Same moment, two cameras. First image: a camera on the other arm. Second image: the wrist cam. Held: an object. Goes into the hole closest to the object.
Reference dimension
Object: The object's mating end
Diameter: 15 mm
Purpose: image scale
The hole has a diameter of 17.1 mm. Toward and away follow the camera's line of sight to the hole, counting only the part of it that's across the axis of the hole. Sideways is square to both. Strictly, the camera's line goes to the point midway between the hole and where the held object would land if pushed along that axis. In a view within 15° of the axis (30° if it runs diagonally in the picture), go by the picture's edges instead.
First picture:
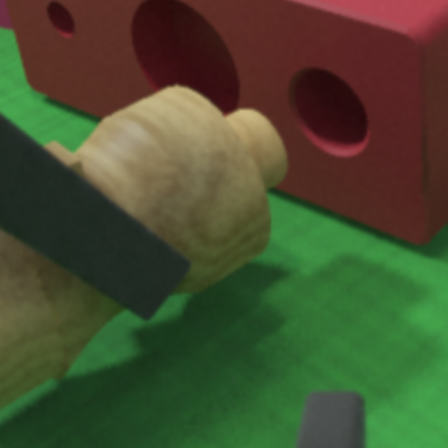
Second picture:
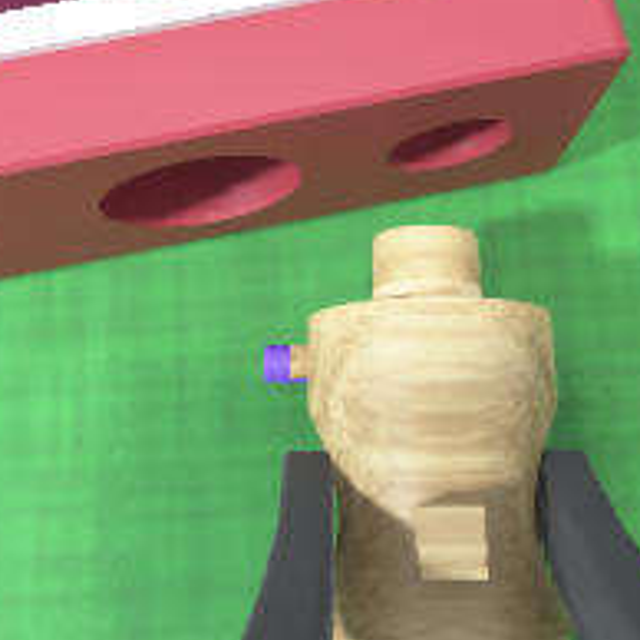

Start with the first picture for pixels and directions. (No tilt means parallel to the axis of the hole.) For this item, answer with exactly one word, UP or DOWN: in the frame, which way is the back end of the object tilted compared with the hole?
UP
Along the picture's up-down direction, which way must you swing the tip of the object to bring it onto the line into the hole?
Upward
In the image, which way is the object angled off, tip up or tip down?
Tip down
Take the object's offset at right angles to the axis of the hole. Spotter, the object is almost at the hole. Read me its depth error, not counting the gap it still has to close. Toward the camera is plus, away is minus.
-6.1 mm
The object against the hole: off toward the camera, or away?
away
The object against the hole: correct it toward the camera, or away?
toward the camera
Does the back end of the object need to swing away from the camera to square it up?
No
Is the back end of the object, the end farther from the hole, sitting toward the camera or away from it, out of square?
Away from it
